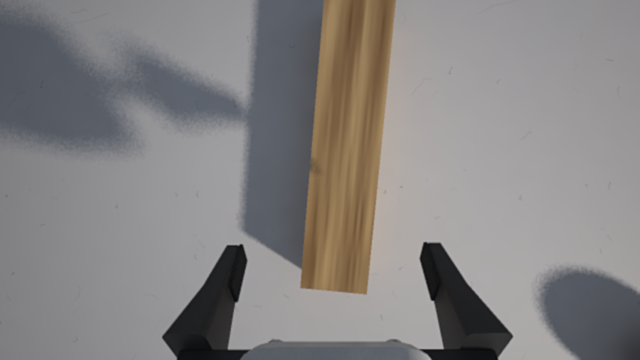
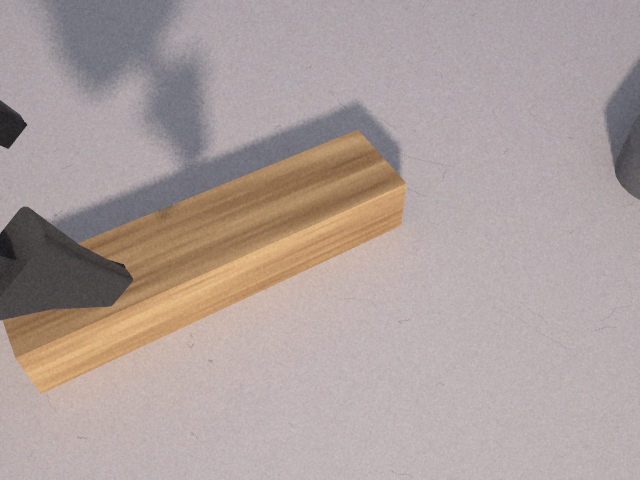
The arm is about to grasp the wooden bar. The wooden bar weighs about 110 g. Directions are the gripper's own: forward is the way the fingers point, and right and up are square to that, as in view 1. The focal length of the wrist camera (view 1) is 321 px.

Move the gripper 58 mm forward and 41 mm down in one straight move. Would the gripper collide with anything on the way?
Yes

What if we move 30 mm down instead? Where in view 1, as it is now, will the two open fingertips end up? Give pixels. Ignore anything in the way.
[256, 289] and [411, 288]

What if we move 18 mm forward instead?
[252, 222] and [412, 220]

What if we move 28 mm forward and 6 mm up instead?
[253, 200] and [410, 198]

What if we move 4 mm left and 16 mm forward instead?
[244, 226] and [405, 223]
